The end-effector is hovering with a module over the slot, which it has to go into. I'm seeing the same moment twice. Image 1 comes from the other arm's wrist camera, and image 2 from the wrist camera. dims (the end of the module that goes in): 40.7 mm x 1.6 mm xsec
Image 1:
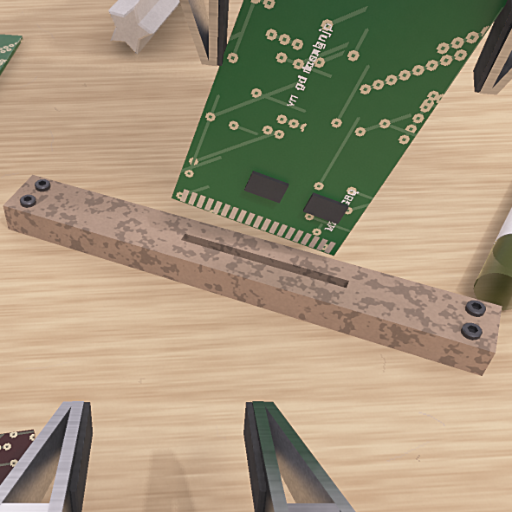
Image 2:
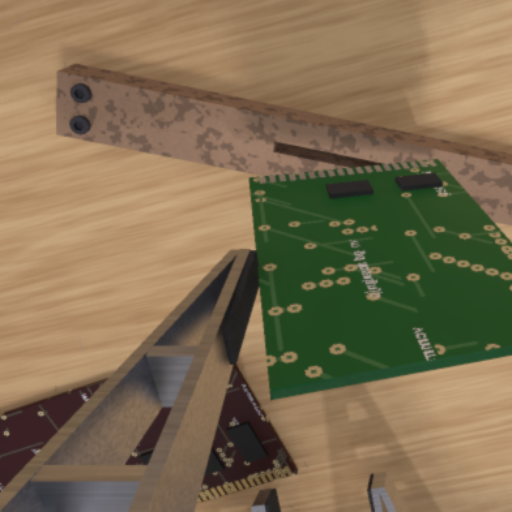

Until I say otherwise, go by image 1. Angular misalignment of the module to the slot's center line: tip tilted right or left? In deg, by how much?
Left, 15.7°

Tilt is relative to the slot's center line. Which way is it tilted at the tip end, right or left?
left

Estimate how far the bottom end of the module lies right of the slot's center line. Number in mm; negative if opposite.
-3

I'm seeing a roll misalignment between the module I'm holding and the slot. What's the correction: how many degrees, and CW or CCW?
12.3° CW

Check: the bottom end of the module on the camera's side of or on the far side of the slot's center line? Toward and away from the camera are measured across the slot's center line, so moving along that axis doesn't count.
Far side

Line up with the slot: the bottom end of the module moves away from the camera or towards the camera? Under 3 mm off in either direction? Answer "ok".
ok

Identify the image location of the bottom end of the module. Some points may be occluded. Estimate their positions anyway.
(253, 225)

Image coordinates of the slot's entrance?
(262, 259)

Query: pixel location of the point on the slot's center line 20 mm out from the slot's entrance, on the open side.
(272, 192)

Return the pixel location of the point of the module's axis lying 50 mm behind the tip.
(355, 28)

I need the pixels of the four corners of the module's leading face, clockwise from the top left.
(173, 194), (333, 251), (332, 256), (171, 199)

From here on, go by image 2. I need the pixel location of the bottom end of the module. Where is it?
(346, 171)

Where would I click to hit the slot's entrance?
(364, 165)

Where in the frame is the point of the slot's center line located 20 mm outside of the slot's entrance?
(357, 201)

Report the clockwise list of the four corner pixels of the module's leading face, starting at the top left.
(249, 177), (436, 158), (436, 165), (250, 184)

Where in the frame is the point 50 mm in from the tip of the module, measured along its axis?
(409, 298)

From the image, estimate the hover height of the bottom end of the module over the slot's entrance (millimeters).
9 mm

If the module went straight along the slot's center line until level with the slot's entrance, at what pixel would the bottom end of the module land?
(350, 157)

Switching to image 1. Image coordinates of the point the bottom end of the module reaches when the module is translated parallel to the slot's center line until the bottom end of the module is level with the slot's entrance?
(250, 252)
